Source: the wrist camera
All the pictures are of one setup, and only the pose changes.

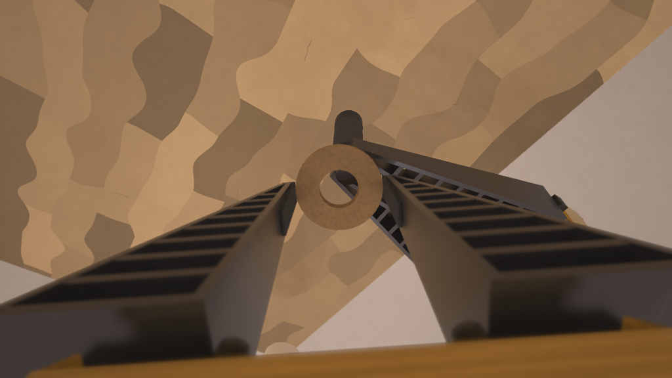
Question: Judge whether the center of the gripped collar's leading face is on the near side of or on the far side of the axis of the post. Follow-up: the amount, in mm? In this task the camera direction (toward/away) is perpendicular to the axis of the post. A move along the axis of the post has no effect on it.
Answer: Far side, 0.5 mm

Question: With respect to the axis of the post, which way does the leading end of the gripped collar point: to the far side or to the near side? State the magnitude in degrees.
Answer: Far side, 20°

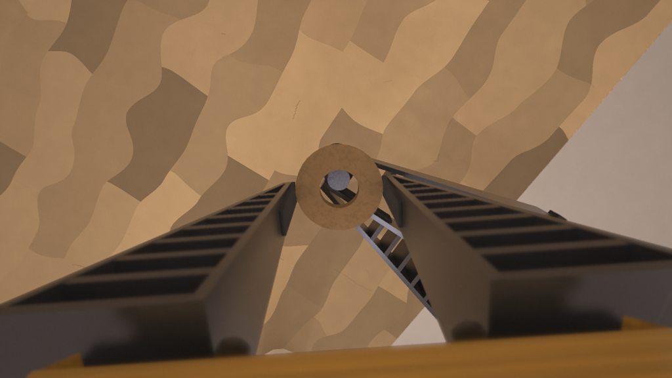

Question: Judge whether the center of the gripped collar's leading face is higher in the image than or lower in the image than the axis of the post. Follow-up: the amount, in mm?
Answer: Lower, 3.3 mm

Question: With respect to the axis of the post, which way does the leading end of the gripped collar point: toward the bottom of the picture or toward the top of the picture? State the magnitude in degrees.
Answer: 0°

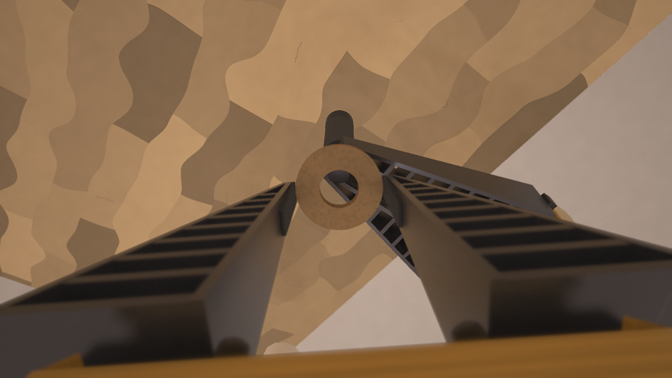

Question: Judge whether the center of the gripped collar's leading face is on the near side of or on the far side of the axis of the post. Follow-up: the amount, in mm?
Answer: Far side, 2.2 mm

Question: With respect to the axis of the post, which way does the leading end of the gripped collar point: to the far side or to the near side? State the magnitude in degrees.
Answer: Far side, 19°

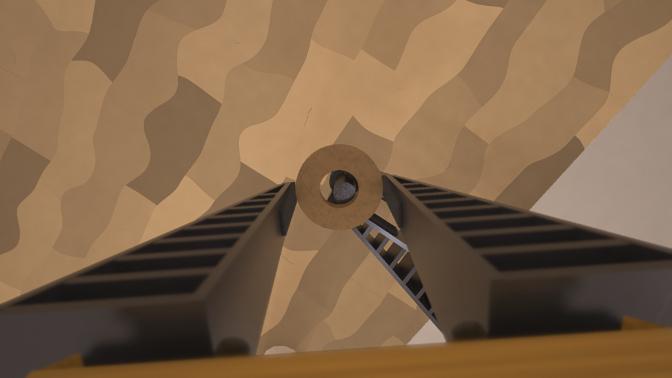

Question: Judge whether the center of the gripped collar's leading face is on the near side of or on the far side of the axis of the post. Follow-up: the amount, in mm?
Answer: Near side, 3.5 mm

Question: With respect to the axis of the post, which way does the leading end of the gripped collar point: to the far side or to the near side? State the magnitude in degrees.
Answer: 0°

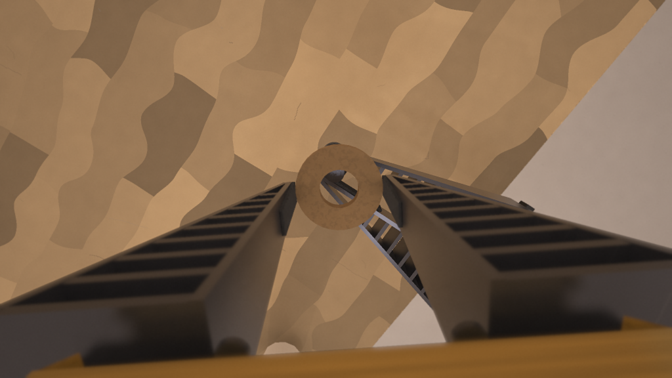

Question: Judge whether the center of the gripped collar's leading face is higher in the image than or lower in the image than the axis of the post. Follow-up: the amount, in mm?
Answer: Lower, 0.4 mm

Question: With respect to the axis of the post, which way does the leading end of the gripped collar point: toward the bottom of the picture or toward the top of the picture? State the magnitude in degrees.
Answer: 0°

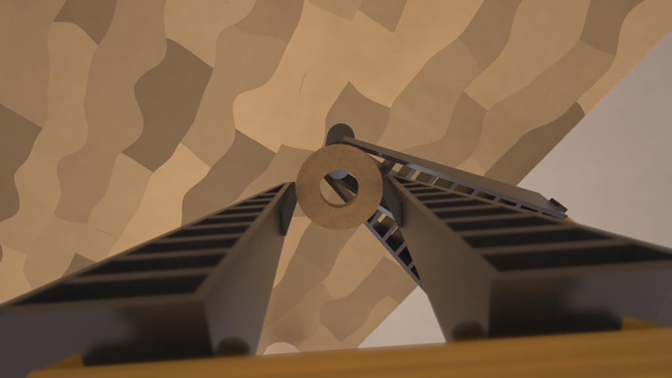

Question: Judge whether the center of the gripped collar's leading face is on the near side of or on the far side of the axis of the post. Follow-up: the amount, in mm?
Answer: Far side, 7.3 mm

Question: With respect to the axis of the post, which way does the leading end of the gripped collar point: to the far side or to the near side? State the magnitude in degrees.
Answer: Far side, 7°

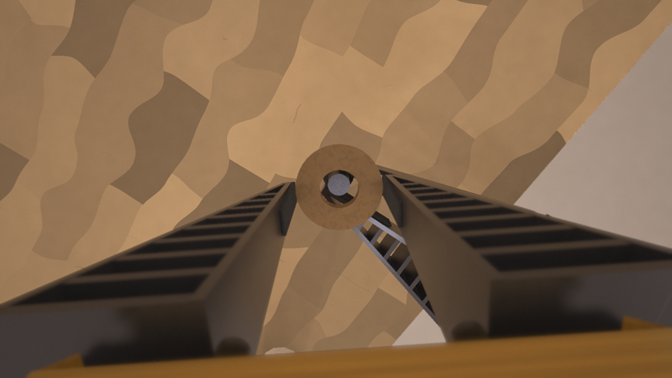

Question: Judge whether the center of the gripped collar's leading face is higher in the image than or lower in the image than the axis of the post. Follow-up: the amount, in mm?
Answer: 0.0 mm

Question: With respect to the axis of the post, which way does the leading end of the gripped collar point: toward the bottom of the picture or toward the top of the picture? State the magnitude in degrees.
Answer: 0°

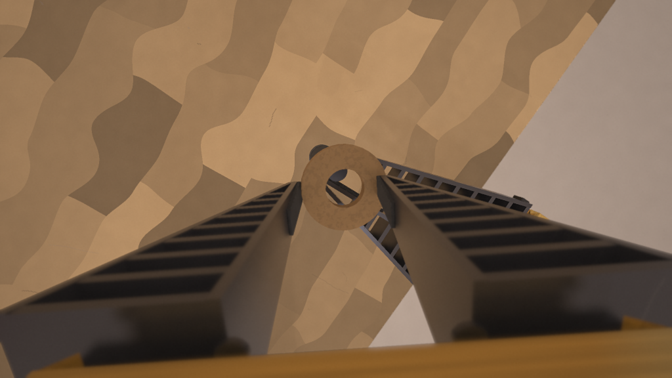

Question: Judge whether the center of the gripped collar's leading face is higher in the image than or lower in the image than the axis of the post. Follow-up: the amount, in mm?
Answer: Lower, 5.3 mm

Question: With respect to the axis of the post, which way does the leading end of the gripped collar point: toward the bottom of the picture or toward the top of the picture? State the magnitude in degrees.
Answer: 0°
